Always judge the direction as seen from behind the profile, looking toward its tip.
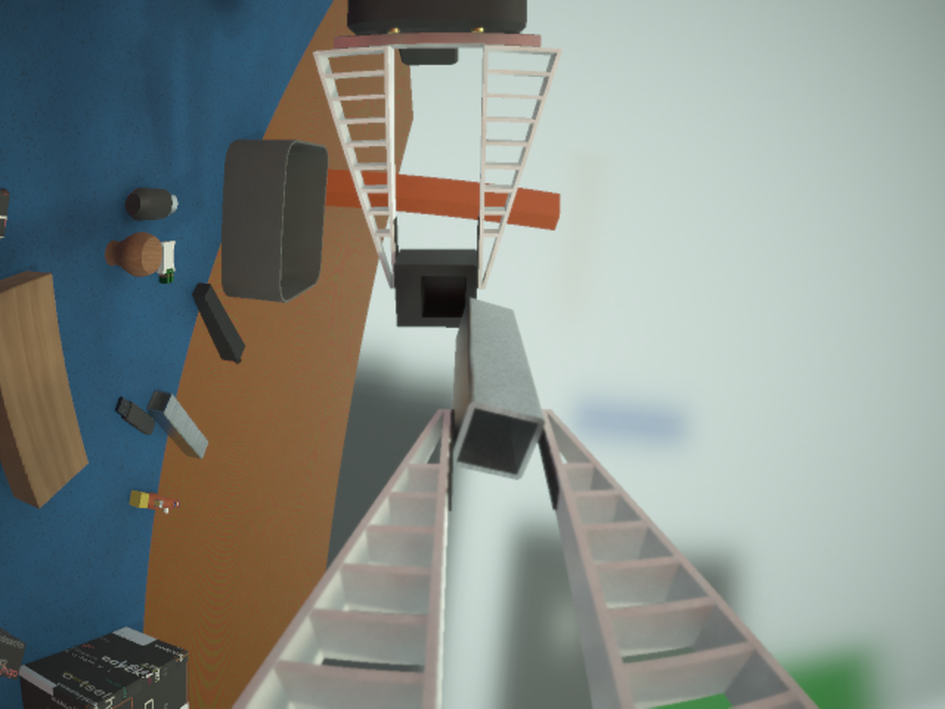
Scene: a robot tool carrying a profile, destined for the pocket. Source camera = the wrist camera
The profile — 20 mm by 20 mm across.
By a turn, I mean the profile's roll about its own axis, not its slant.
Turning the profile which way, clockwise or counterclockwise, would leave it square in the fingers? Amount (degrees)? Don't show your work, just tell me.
Counterclockwise, 16 degrees

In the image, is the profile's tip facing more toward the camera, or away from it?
Away

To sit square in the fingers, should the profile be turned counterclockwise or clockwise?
Counterclockwise
